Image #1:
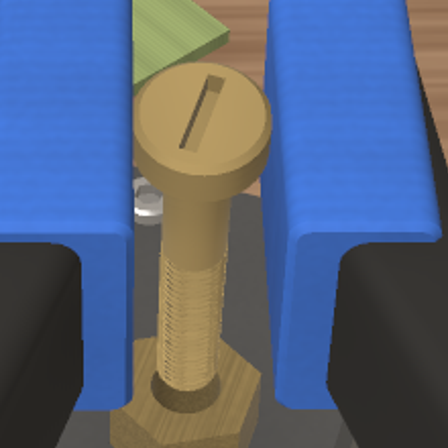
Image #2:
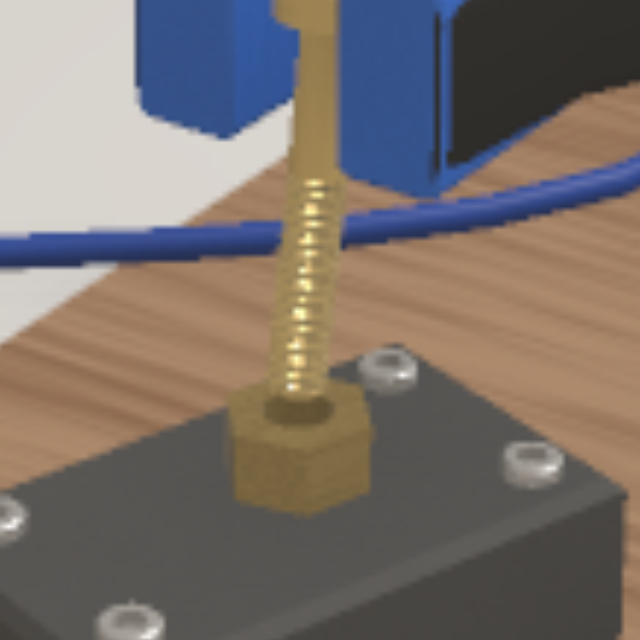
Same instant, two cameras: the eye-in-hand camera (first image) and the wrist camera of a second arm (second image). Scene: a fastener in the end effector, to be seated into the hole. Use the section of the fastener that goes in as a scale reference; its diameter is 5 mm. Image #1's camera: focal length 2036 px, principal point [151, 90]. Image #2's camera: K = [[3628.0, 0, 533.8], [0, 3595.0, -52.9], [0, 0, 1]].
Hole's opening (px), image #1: [185, 385]
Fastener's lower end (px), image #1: [186, 365]
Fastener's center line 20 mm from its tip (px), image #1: [195, 230]
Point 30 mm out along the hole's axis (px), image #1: [195, 120]
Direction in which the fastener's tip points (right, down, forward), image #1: [-0.02, 0.60, 0.80]
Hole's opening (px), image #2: [298, 409]
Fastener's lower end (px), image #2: [295, 388]
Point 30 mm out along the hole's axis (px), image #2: [298, 71]
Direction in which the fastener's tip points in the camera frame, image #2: [-0.11, 0.96, 0.25]
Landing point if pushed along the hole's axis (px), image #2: [295, 411]
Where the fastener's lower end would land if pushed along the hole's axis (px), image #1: [186, 382]
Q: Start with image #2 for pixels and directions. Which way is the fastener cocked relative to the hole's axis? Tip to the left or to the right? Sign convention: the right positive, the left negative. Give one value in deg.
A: -5
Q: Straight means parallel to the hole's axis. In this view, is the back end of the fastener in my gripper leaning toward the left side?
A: No
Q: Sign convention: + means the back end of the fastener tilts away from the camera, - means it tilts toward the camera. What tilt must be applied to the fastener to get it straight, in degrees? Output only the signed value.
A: -8
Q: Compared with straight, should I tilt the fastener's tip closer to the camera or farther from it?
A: Farther from the camera.
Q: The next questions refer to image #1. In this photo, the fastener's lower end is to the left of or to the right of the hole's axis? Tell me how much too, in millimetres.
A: 0 mm
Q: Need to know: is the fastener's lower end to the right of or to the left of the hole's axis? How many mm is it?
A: 0 mm
